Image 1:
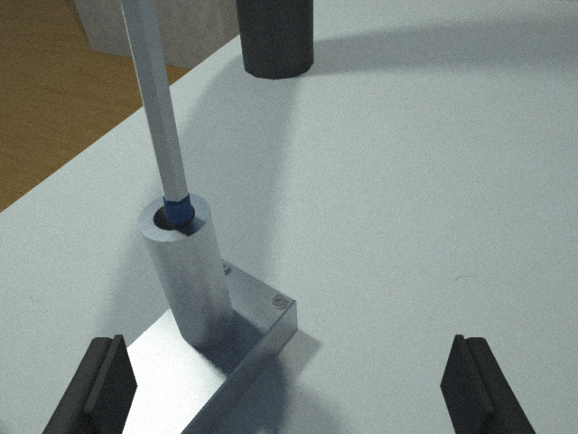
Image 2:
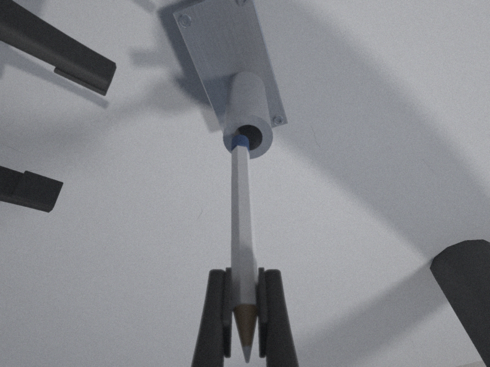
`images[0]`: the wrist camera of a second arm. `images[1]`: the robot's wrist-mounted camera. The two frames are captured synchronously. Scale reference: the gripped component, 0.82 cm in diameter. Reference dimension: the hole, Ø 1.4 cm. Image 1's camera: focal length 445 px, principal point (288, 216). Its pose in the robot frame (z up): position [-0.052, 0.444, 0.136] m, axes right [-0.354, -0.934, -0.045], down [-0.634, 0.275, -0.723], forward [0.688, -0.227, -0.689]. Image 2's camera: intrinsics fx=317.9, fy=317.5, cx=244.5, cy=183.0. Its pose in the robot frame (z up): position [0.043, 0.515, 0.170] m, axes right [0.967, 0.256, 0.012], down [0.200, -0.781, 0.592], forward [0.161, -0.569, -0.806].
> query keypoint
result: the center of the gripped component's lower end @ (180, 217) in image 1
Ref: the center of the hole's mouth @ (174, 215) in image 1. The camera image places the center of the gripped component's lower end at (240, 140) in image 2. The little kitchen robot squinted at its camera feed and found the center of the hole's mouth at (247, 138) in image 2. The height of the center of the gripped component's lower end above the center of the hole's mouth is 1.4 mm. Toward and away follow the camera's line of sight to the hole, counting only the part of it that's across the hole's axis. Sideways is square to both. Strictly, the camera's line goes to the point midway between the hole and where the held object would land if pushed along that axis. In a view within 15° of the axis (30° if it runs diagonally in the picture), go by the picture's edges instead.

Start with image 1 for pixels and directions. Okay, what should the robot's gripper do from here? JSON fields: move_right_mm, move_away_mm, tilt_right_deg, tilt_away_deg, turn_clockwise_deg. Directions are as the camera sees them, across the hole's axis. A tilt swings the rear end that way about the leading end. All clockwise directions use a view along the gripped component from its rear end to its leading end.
{"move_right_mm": -1.7, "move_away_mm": 3.4, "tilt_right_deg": -4, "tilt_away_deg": -2, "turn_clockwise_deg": 0}

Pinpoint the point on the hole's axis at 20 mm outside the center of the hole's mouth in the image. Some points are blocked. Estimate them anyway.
(159, 167)

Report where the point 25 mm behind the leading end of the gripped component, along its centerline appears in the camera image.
(167, 152)

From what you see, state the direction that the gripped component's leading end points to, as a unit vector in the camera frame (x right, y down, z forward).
[0.00, 0.76, 0.65]

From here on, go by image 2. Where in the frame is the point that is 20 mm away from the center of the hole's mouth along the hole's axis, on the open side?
(248, 160)

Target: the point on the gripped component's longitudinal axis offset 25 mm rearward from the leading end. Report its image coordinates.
(241, 174)

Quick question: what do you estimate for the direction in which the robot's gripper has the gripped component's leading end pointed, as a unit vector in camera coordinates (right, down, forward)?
[-0.03, -0.65, 0.76]

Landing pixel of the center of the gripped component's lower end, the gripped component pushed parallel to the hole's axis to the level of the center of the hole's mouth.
(240, 139)

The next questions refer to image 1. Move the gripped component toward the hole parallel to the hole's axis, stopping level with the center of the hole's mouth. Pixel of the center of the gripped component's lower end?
(181, 220)
